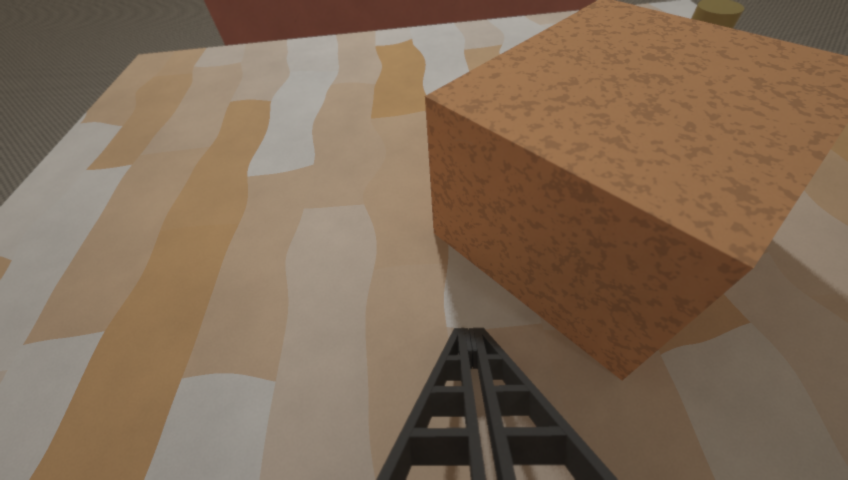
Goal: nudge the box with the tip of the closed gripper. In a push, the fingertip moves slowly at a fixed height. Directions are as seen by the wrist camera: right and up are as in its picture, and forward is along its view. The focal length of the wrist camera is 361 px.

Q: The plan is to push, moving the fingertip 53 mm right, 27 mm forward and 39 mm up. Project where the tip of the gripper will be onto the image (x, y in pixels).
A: (565, 244)

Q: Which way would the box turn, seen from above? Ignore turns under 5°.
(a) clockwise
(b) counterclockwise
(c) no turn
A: c
